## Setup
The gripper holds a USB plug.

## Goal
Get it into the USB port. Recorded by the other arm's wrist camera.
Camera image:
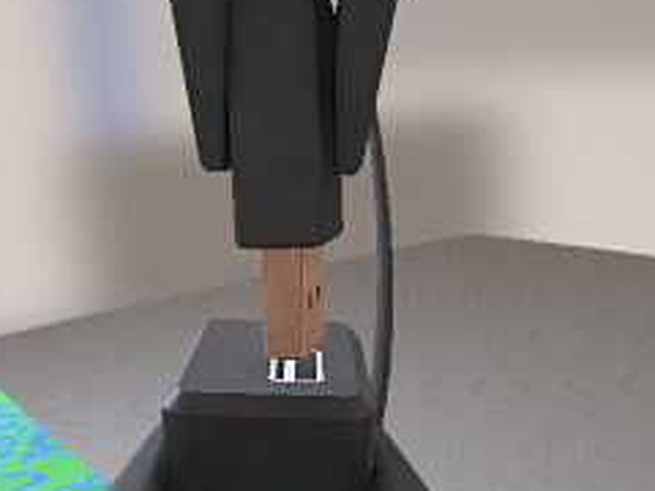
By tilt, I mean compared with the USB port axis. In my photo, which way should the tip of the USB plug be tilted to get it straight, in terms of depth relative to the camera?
Away from the camera

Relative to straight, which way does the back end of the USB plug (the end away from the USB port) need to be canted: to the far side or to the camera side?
Camera side

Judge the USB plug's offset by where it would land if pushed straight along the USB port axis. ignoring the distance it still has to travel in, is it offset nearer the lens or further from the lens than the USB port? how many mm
nearer the lens, 11 mm

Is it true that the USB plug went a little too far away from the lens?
No

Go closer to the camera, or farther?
Farther.

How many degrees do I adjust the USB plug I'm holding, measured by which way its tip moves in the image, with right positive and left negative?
-3°

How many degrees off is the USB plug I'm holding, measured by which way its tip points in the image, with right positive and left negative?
3°
